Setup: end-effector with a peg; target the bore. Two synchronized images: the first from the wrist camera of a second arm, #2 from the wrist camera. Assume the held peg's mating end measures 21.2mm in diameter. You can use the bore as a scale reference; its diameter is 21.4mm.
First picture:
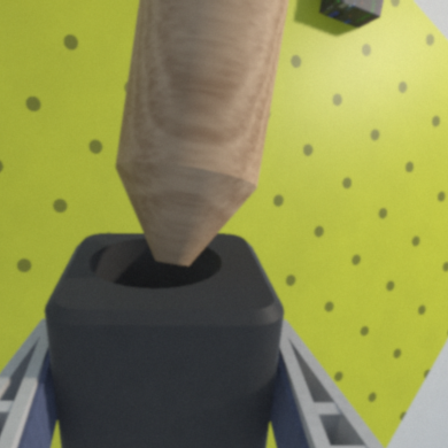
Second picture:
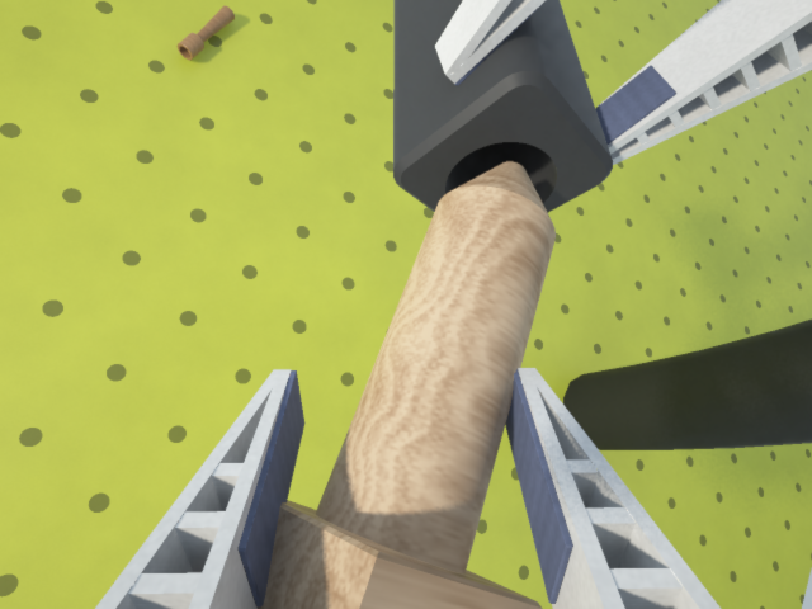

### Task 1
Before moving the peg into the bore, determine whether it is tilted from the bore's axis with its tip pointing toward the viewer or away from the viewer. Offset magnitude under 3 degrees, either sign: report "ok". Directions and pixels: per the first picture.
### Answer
Toward

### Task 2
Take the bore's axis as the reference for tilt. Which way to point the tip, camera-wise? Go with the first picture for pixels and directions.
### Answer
Away from the camera.

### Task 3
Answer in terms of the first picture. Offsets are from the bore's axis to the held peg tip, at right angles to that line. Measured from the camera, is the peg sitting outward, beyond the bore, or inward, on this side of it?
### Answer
Inward

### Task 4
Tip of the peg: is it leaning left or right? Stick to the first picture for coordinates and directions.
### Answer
Left.

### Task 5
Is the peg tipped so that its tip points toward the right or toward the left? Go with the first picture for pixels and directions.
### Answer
Its tip points toward the left.

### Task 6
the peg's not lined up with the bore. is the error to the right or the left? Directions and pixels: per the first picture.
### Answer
to the right

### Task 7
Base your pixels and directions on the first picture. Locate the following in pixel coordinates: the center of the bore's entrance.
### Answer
(155, 259)

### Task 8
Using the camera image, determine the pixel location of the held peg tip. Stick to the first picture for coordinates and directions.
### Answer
(172, 262)

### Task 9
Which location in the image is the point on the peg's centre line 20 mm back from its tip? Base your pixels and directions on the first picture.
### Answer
(193, 129)

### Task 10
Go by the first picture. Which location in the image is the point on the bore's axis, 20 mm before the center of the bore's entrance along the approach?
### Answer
(154, 130)

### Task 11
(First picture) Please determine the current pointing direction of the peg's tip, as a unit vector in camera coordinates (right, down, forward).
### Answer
[-0.15, 0.99, 0.08]

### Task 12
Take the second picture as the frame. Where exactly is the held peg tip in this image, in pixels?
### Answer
(512, 171)

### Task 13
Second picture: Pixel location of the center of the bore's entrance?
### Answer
(500, 186)

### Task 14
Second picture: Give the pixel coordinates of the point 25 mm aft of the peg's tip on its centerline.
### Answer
(473, 286)

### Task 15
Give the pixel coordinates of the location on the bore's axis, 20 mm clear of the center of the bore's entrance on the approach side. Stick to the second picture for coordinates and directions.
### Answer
(513, 270)

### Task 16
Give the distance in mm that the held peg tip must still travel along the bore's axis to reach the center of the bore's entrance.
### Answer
1.3 mm

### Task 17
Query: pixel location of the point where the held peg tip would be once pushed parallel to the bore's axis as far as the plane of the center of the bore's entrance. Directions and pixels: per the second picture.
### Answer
(511, 166)

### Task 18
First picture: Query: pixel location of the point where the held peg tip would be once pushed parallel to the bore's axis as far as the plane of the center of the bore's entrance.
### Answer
(172, 270)

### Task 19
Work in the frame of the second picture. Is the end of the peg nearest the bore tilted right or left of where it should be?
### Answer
right

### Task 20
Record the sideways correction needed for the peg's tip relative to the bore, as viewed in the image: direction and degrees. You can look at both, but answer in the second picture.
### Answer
Left, 22°
